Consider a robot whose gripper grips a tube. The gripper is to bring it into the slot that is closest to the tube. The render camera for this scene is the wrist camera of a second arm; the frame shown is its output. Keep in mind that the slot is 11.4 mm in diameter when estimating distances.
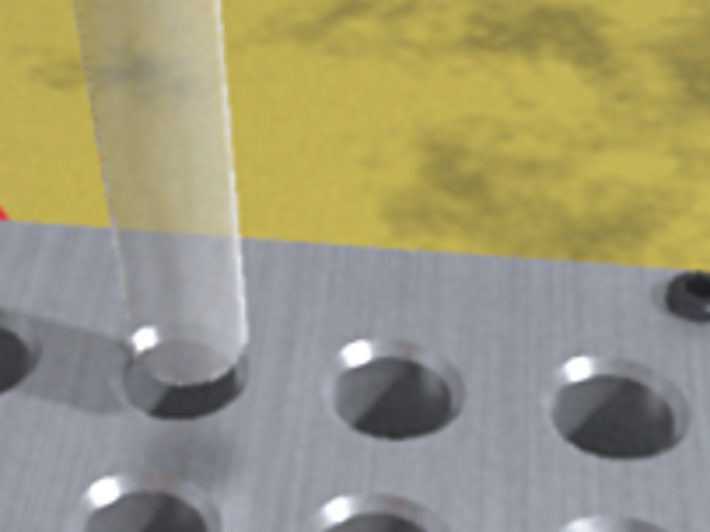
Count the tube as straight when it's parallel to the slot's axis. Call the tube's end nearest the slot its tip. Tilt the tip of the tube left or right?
Left
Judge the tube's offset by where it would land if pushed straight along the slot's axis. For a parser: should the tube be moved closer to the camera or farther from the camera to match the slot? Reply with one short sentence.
It should be moved farther from the camera.
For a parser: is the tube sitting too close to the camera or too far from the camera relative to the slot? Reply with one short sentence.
It is too close to the camera.
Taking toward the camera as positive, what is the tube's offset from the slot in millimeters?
5 mm
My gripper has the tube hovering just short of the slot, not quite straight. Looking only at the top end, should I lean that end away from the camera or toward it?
Away from the camera.
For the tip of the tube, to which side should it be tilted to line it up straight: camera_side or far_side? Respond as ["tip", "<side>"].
["tip", "camera_side"]
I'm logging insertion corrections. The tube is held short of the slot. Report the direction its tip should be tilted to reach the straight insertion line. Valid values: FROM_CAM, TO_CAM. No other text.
TO_CAM
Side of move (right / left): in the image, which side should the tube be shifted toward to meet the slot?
Left
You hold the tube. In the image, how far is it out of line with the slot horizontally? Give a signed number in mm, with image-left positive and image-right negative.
-1 mm
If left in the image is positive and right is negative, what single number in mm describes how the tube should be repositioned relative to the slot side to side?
+1 mm
